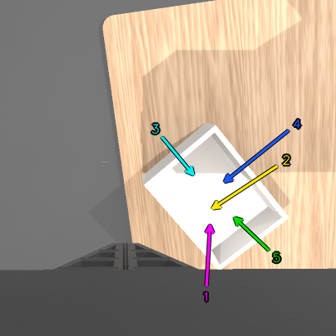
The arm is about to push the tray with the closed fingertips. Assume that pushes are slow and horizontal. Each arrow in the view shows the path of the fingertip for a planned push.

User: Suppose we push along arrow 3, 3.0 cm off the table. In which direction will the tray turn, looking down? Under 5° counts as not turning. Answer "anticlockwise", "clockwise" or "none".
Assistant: none
